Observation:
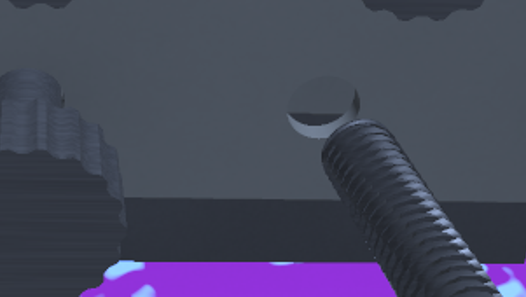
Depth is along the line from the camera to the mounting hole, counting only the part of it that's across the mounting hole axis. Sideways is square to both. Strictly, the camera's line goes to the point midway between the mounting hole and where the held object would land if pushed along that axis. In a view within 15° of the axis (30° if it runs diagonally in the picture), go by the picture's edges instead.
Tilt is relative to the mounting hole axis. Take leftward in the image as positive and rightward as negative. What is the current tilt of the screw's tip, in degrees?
7°

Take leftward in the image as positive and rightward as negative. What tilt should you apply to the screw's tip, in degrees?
-7°

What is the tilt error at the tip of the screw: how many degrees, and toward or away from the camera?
3° toward the camera

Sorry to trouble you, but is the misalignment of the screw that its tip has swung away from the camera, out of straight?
No

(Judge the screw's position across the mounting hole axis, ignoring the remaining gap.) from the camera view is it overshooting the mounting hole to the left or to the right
to the right

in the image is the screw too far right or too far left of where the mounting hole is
too far right

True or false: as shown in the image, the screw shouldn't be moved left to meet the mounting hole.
False

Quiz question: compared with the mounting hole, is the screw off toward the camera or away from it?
Toward it
